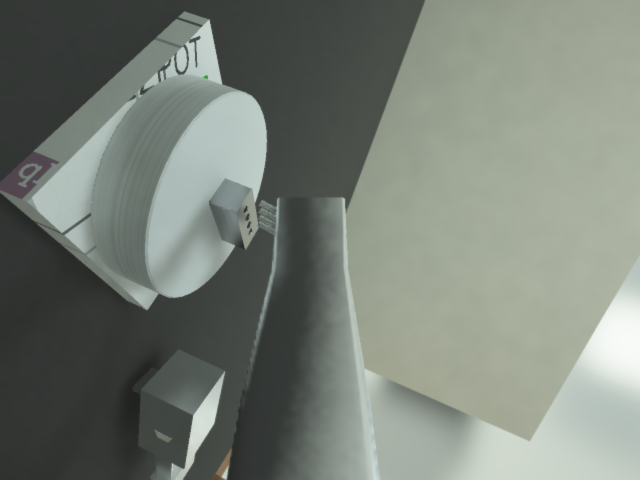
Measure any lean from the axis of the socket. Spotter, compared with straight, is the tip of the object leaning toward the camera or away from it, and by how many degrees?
Toward the camera, 6°
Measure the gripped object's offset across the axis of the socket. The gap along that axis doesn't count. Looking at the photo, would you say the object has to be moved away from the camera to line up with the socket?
Yes
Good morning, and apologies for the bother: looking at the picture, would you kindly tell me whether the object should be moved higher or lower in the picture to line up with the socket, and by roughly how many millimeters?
Lower, by 3.9 mm
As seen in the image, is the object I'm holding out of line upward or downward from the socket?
upward
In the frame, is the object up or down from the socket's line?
It's up from the line in the frame.
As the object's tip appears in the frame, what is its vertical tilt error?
Tip tilted up
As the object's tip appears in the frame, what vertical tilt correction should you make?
Tip tilted down
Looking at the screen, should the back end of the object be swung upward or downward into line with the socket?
upward
